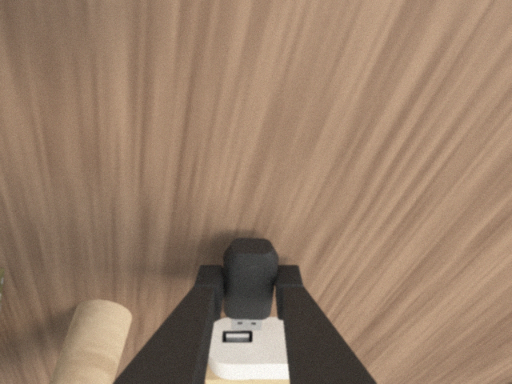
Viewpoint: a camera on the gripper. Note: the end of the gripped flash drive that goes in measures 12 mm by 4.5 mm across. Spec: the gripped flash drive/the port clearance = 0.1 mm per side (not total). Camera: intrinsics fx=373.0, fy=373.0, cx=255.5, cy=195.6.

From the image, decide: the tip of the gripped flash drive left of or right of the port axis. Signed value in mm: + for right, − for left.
4.0
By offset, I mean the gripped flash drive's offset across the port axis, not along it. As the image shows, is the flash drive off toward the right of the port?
Yes
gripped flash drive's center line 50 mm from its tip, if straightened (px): (243, 245)
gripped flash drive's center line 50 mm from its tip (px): (251, 246)
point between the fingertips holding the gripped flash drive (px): (249, 280)
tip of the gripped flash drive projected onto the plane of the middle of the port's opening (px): (246, 335)
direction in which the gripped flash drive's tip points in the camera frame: [-0.05, 0.74, 0.67]
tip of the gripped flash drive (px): (246, 325)
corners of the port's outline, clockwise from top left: (223, 331), (251, 331), (251, 342), (222, 342)
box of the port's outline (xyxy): [222, 331, 251, 342]
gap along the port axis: 8.5 mm
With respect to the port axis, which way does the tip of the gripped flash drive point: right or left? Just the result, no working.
left
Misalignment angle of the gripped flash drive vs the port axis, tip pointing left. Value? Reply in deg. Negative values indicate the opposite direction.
2.9
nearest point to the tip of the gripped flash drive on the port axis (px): (236, 326)
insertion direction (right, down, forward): [0.00, 0.74, 0.67]
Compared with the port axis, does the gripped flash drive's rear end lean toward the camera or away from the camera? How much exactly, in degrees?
toward, 0.5°
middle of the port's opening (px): (237, 336)
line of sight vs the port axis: 27.4°
